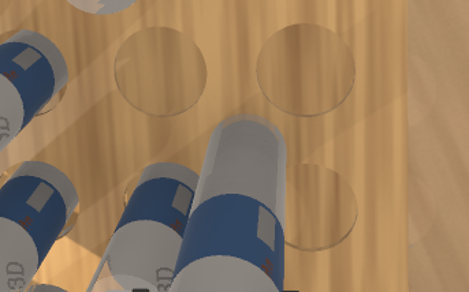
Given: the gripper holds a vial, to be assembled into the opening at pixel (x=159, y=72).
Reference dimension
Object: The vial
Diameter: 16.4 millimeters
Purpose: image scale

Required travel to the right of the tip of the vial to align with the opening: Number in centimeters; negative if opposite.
-2.3

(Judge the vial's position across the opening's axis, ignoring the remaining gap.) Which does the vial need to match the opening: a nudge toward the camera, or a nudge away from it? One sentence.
It needs a nudge toward the camera.

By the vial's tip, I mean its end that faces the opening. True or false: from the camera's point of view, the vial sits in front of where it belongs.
False
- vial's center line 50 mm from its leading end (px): (229, 274)
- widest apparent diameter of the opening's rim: 95 px
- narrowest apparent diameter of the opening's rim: 89 px
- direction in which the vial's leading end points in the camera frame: [0.16, -0.20, 0.97]

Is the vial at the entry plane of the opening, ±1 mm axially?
yes
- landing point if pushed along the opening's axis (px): (247, 148)
